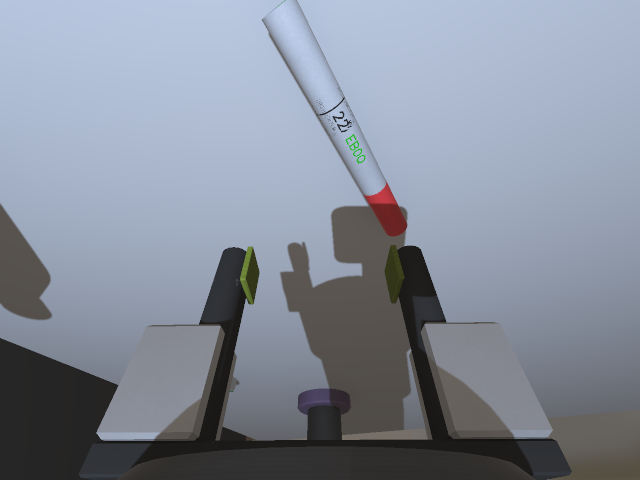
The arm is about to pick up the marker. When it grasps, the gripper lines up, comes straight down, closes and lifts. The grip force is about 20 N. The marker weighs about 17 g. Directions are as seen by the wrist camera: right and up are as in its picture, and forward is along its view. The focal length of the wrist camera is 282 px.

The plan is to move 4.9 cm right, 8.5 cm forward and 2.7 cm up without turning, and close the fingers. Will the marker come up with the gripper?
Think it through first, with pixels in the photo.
Open fingertips: (357, 210) and (430, 209)
Their height above the table: 0.6 cm
Way in: clear.
The fingers overlap it by 1.0 cm from their tips.
Width at the pads: 2.7 cm
Once gripped, the pads press on it head-on.
Weight: about 17 g
Center of mass: (353, 147), 5.4 cm horizontally from the middle of where it's gripped
The pads can hold that.
Answer: Yes
